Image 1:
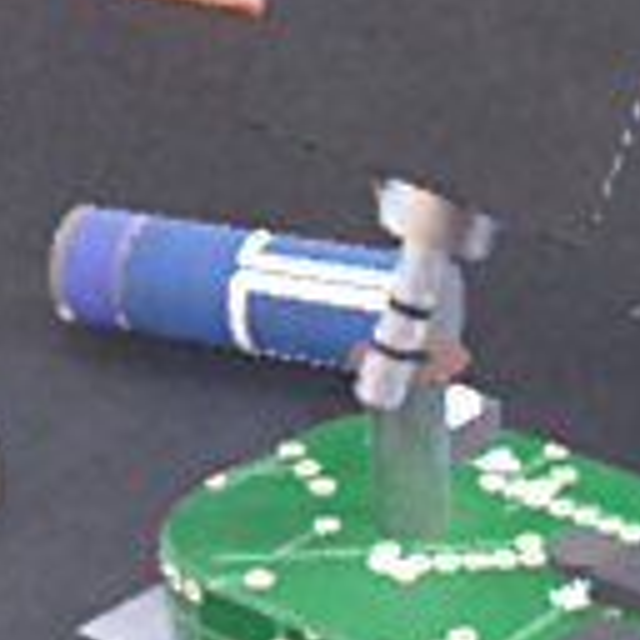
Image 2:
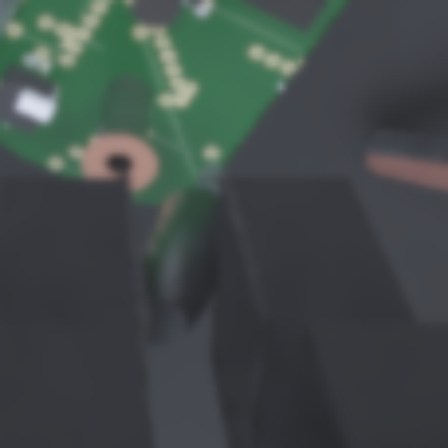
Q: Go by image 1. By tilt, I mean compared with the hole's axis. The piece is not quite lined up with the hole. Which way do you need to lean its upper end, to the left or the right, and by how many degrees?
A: To the left, 18.7°

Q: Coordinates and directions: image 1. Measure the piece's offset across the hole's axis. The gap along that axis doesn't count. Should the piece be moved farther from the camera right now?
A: Yes

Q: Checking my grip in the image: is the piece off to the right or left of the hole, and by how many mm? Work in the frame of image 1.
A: Left, 3 mm
